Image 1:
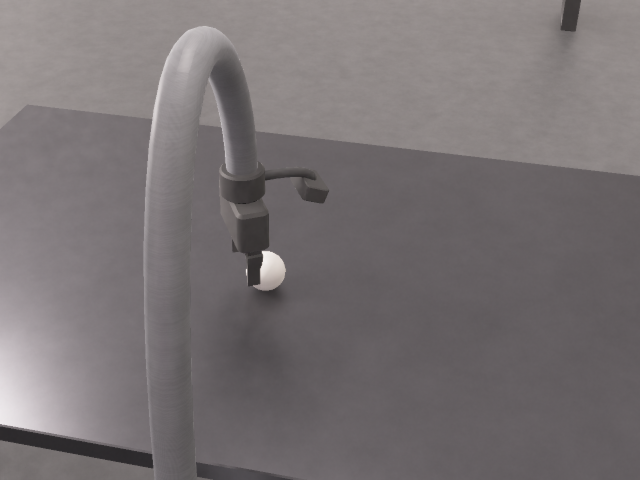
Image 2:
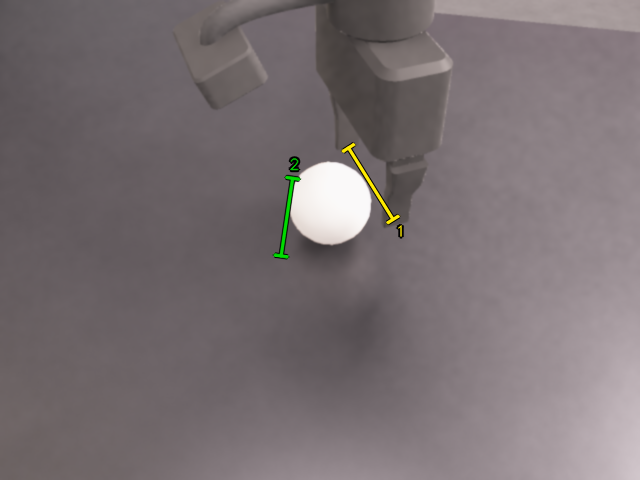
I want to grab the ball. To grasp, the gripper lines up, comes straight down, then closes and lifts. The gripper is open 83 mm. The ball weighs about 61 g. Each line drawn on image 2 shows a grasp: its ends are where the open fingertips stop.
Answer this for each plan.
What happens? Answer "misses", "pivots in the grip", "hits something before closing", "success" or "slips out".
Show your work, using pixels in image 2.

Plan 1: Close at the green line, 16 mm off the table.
Open fingertips: (281, 255) and (292, 178)
Way in: clear.
The fingers overlap it by 32 mm from their tips.
They meet a corner or a slope.
That's too steep for friction to hold.
Answer: slips out
